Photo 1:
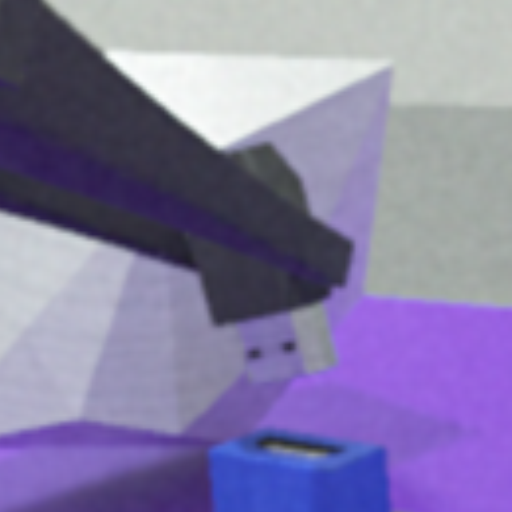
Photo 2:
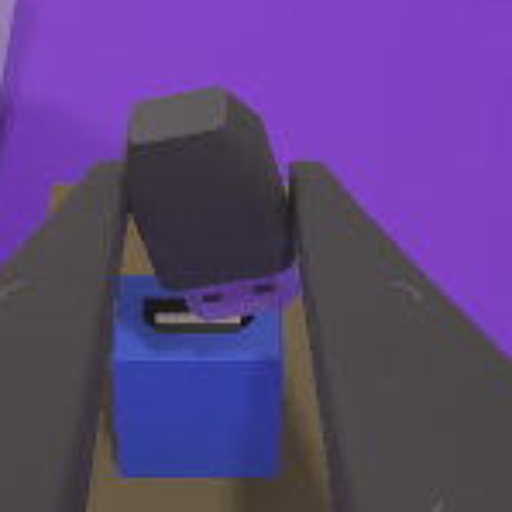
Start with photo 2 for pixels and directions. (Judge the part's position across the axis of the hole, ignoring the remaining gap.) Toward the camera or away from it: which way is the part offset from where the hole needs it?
Toward
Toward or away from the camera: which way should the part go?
Away from the camera
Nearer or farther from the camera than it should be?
nearer
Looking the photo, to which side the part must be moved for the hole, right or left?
Left
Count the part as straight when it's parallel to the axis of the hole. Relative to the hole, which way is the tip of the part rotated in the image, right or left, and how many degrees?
Right, 15 degrees
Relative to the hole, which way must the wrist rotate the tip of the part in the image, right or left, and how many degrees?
Left, 15 degrees
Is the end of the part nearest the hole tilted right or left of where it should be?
right
